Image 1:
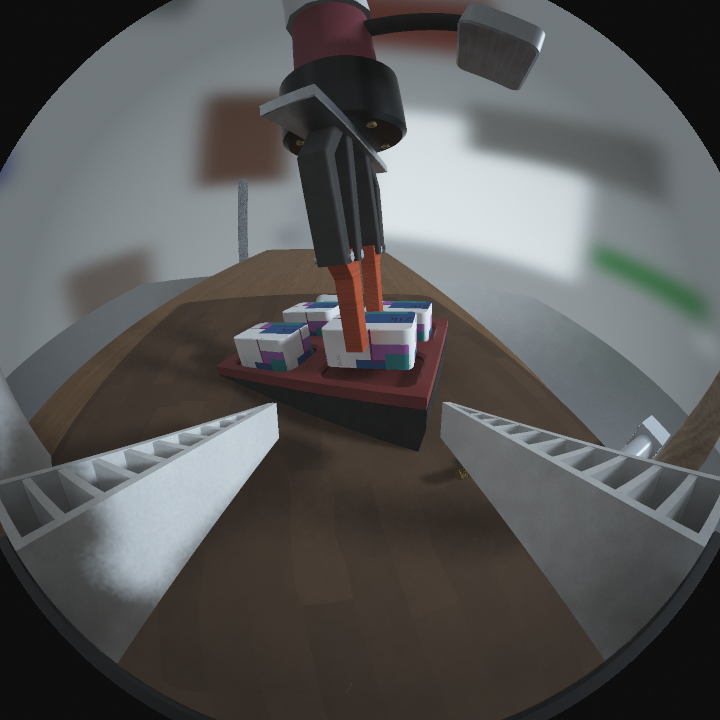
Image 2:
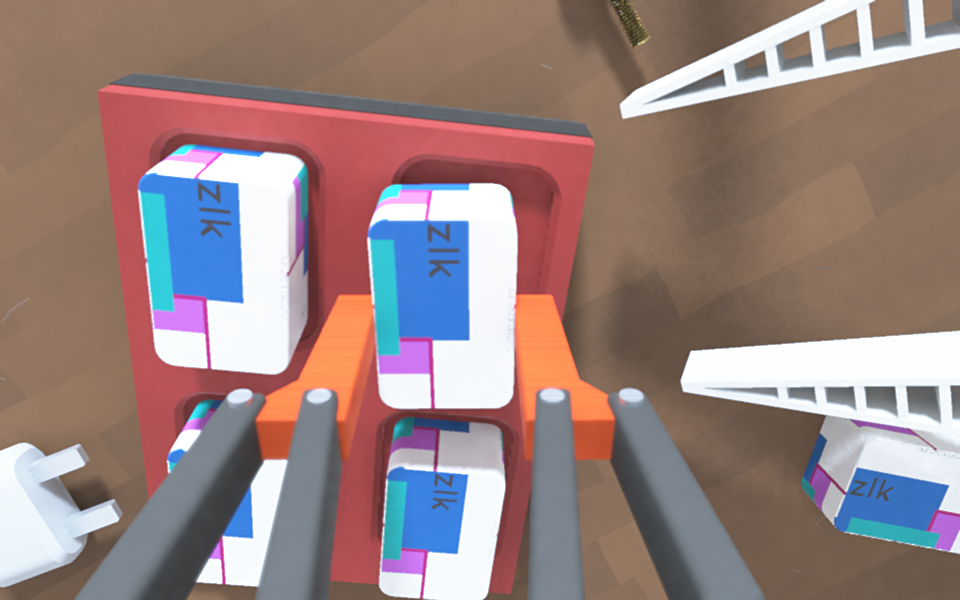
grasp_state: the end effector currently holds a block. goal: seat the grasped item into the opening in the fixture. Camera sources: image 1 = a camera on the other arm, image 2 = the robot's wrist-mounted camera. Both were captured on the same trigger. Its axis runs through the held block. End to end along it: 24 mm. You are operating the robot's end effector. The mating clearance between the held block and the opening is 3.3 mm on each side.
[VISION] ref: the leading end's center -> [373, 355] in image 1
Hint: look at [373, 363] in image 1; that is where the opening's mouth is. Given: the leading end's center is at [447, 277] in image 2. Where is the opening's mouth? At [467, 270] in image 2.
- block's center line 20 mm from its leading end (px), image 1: [371, 326]
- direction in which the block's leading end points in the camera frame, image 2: [-0.01, -0.46, 0.89]
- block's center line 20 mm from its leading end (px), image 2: [445, 312]
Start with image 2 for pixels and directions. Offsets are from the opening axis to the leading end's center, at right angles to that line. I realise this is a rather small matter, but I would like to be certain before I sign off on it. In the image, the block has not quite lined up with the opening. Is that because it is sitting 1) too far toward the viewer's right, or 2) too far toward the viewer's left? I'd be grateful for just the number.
2
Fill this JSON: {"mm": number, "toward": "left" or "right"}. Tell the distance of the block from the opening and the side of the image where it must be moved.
{"mm": 5, "toward": "right"}
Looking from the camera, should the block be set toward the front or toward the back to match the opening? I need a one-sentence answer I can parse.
It should be set toward the front.
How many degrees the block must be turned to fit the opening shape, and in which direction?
6.3° clockwise
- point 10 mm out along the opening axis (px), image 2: [467, 286]
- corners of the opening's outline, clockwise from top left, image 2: [400, 158], [558, 175], [526, 368], [387, 355]
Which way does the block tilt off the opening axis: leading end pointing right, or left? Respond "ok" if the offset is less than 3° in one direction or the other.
ok
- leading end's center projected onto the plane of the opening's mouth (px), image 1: [374, 359]
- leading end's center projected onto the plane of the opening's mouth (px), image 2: [448, 272]
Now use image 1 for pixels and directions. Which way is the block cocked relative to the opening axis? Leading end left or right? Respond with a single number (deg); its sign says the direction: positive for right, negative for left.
0.0
